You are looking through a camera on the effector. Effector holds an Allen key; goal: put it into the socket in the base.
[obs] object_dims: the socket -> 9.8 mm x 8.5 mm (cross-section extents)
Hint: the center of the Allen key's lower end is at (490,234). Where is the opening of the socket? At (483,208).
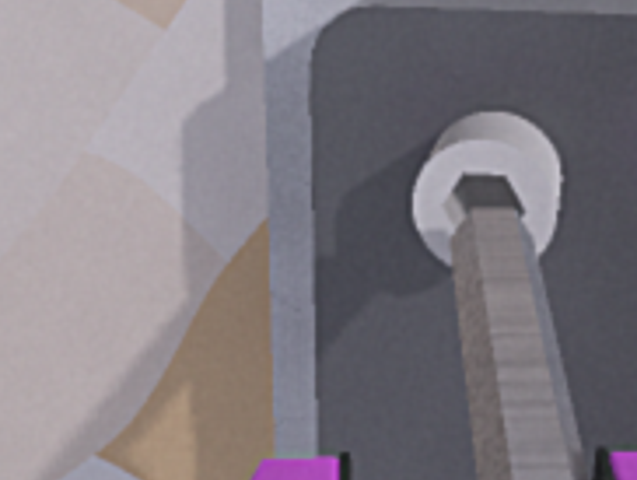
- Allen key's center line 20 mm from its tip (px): (514,371)
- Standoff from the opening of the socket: 7 mm
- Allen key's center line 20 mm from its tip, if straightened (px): (467,319)
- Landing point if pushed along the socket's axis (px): (497,210)
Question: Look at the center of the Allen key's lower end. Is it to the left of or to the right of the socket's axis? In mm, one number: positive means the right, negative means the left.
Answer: +2
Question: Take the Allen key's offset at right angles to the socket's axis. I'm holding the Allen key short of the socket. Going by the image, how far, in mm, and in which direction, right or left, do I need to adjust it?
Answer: 2 mm, left
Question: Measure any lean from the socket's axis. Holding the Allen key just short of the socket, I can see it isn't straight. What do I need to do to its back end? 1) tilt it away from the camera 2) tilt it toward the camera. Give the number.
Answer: 2
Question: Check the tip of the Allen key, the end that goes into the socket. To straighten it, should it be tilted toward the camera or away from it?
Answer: Away from it
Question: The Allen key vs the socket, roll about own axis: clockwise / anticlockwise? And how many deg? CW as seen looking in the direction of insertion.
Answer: 1° clockwise
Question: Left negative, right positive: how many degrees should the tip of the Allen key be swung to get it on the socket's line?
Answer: 16°
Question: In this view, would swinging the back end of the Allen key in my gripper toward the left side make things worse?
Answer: No
